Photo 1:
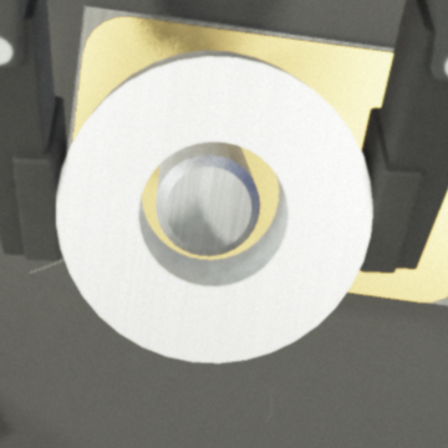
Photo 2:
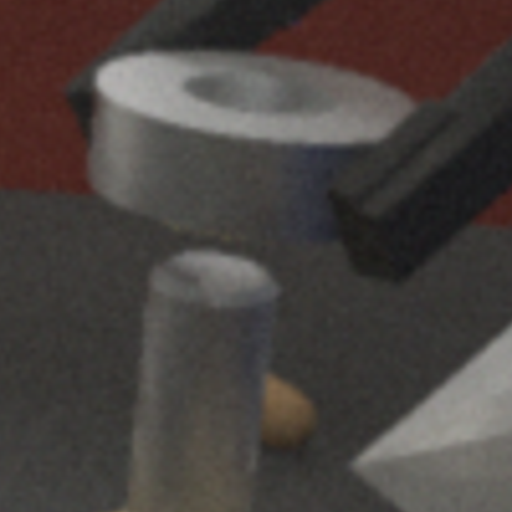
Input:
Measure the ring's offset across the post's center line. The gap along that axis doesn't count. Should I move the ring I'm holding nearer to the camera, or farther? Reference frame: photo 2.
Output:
I should move it nearer.
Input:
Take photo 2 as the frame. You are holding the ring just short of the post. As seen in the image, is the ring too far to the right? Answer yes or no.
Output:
Yes
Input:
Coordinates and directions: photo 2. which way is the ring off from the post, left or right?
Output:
right
